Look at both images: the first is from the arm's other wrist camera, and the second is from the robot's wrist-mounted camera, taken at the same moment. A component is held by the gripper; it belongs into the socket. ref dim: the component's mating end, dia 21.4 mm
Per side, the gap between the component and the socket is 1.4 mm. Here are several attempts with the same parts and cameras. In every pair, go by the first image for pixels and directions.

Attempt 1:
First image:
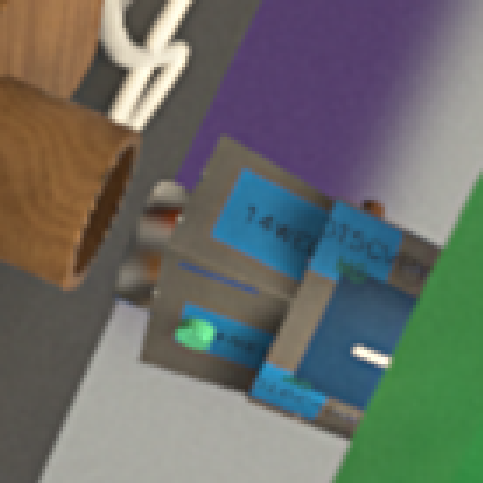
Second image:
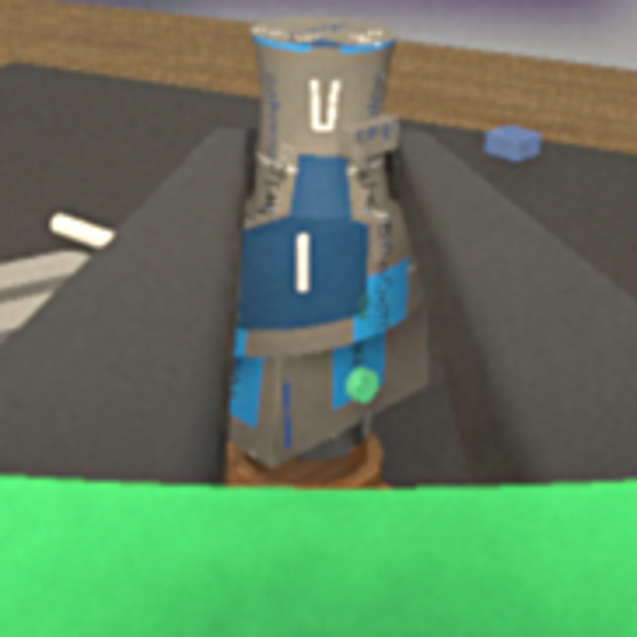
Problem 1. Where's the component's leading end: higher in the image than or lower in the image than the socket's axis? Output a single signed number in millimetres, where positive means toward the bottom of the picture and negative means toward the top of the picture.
2.0

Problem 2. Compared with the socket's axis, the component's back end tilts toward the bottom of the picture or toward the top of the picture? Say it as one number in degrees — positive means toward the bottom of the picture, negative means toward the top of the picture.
0

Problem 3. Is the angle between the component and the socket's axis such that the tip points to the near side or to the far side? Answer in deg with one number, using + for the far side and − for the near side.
0
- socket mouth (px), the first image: x=105, y=210
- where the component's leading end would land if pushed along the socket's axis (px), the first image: x=95, y=219

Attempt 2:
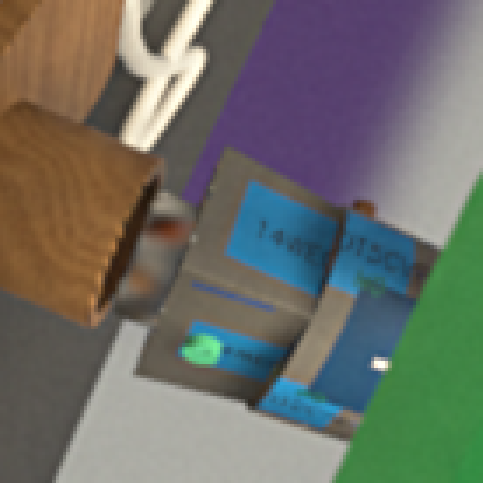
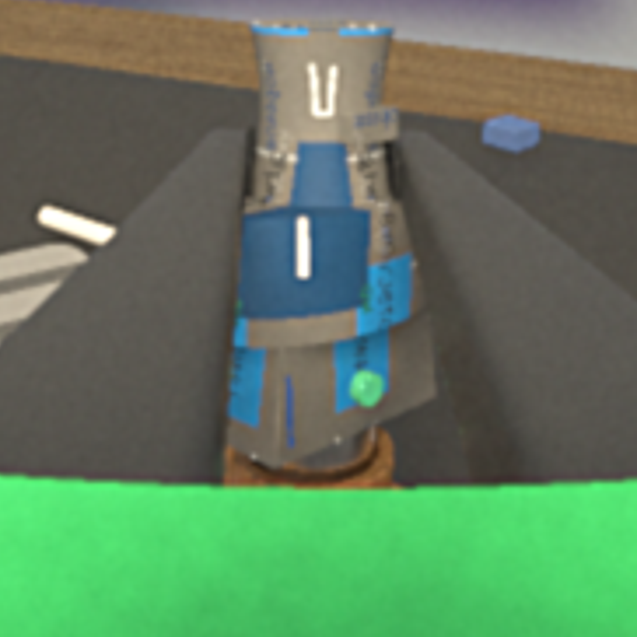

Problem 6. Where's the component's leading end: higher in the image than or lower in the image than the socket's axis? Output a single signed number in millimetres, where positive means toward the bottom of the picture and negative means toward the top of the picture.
0.8

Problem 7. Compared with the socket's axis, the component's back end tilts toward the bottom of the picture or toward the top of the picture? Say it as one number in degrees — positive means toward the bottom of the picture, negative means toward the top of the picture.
-3

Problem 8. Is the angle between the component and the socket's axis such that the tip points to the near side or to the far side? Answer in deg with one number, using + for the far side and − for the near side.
-7
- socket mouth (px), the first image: x=128, y=244
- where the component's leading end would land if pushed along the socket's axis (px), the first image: x=125, y=247

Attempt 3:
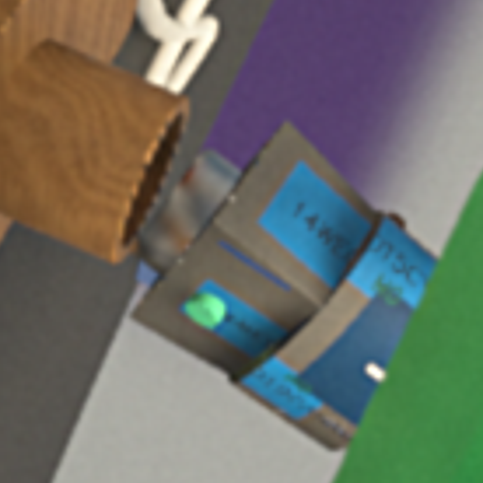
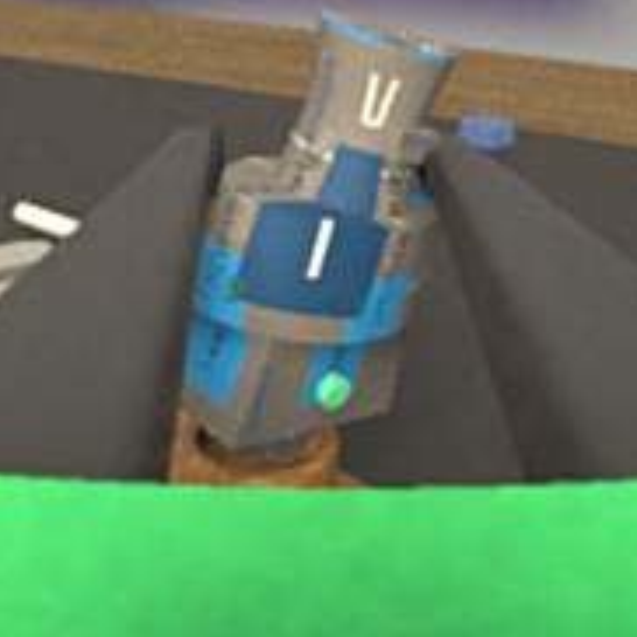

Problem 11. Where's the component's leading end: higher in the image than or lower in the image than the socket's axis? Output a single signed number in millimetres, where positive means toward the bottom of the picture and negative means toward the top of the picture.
1.6

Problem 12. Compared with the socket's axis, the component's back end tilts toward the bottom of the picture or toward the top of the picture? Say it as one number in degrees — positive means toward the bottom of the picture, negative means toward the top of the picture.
14

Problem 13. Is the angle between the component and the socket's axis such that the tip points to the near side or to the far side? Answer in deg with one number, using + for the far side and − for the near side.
-7
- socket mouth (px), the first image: x=152, y=181
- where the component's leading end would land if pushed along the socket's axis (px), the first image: x=146, y=189
